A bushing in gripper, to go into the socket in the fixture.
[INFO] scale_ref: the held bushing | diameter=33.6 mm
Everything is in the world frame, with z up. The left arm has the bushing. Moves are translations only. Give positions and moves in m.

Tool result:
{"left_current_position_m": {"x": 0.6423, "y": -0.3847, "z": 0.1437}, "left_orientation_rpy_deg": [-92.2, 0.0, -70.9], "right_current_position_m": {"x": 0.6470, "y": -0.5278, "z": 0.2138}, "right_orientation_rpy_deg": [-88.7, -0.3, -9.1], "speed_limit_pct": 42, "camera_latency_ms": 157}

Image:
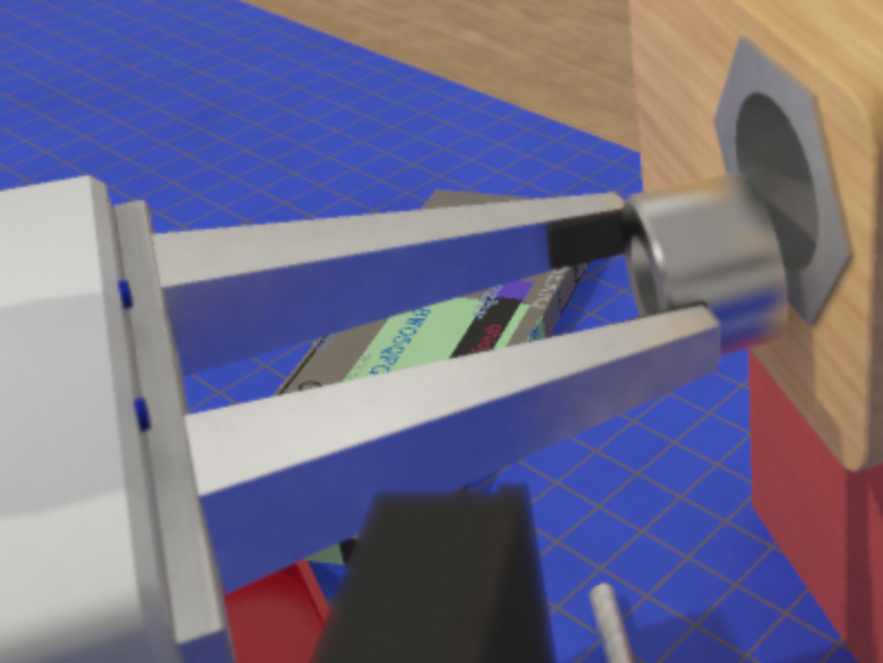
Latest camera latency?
157 ms
